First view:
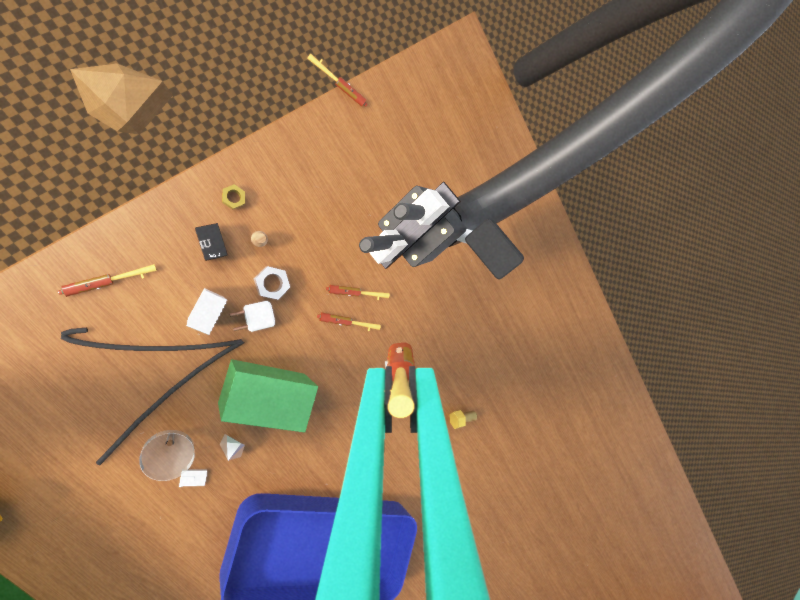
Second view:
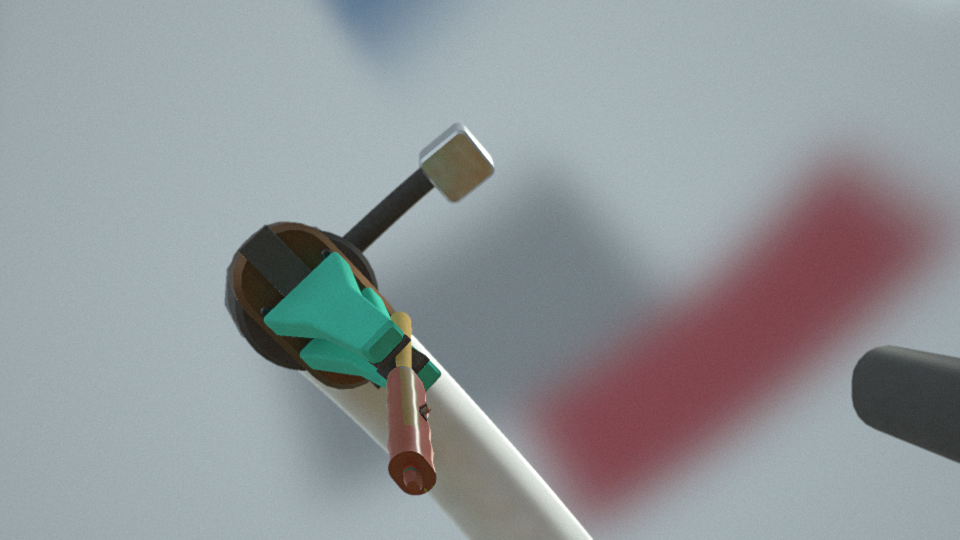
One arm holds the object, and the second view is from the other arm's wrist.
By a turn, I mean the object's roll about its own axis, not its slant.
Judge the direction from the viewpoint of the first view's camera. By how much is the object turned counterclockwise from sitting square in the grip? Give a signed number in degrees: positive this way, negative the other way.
6

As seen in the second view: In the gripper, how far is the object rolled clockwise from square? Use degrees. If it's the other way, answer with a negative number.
6

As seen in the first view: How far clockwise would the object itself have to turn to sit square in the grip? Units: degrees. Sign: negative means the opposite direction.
6
